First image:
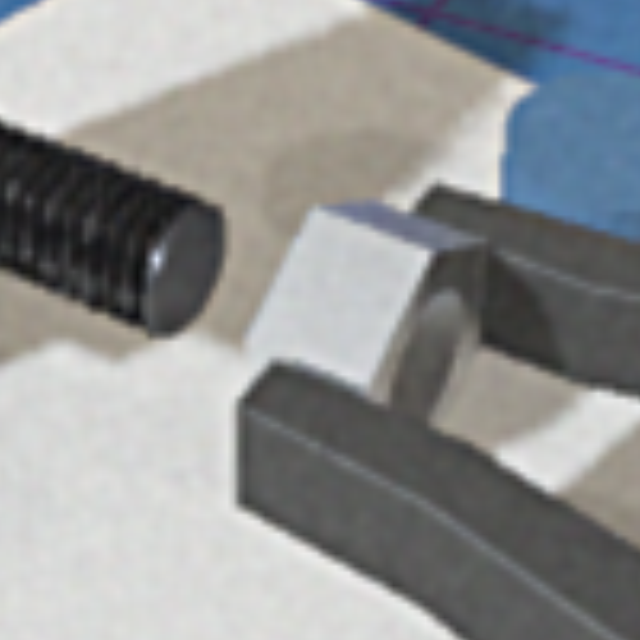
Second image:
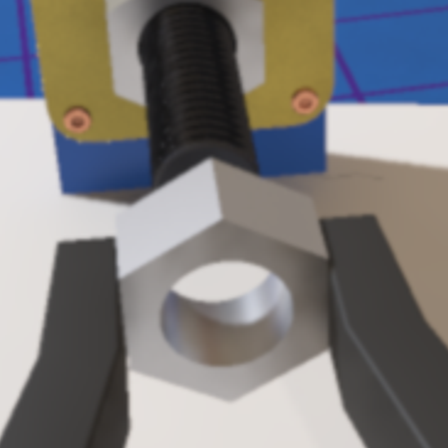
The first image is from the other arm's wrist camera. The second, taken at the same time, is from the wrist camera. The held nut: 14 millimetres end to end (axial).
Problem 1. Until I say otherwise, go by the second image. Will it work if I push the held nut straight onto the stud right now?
Yes. It's lined up and straight, so push it straight on.
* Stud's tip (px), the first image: x=192, y=272
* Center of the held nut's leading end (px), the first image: x=307, y=321
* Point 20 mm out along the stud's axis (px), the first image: x=356, y=340
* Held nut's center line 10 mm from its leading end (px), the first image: x=393, y=356
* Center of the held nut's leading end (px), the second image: x=216, y=251
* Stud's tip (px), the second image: x=208, y=191
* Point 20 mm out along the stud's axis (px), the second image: x=220, y=277
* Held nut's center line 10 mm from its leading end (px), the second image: x=223, y=298
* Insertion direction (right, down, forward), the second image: [-0.10, -0.61, 0.78]
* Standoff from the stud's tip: 14.2 mm
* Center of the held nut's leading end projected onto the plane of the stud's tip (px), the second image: x=207, y=192
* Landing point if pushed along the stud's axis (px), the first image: x=191, y=273
